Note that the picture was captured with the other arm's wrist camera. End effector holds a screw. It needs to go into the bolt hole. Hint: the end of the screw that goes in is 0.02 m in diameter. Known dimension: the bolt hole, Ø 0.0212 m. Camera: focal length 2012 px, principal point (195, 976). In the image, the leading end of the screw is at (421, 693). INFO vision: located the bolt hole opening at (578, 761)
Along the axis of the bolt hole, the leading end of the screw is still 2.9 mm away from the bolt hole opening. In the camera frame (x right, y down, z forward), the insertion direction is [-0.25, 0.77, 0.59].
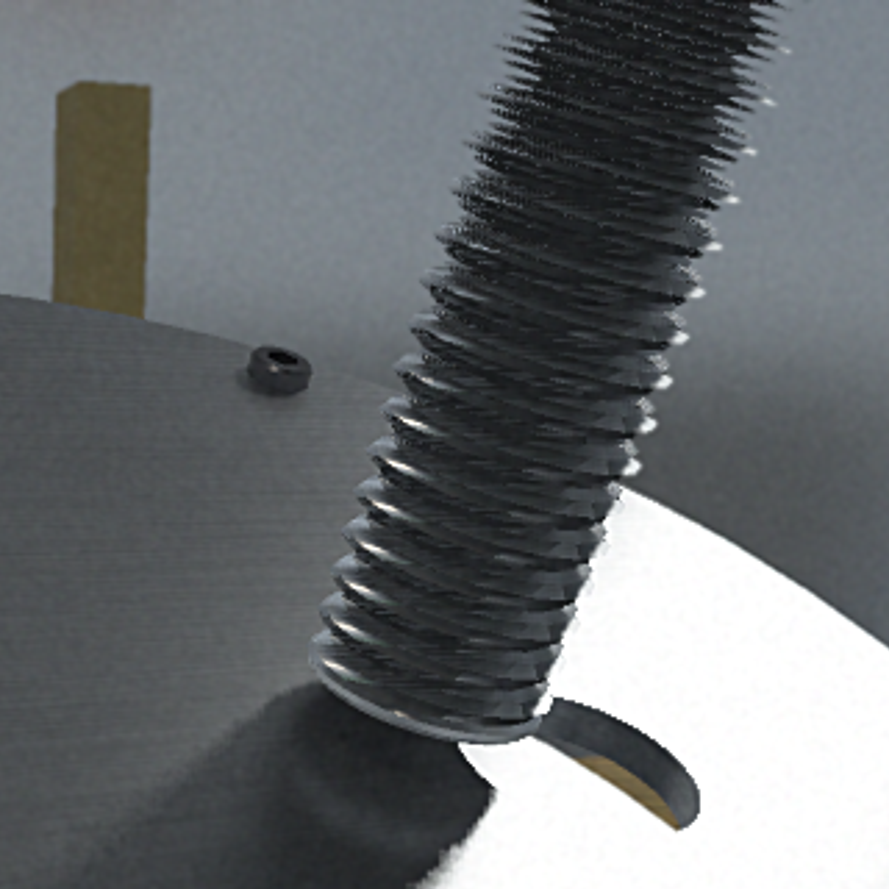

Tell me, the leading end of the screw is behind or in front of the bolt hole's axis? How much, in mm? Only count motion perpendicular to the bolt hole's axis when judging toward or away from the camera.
In front, 4.4 mm
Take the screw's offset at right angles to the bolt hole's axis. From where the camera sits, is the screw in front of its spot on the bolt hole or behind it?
in front
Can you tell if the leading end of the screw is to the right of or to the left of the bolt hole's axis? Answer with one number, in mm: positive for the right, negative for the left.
-13.6
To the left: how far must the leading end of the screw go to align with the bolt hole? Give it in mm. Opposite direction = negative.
-13.6
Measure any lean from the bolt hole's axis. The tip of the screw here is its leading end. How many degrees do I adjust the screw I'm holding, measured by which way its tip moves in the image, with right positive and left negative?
-2°
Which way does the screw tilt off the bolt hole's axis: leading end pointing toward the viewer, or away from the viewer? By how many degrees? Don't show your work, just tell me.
Toward, 8°
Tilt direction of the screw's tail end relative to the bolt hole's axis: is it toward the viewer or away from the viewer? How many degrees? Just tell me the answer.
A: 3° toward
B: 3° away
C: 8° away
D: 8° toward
C
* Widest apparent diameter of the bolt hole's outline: 262 px
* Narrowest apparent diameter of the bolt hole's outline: 119 px
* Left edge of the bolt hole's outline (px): (456, 714)
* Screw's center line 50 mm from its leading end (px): (650, 20)
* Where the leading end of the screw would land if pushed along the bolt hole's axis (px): (410, 723)
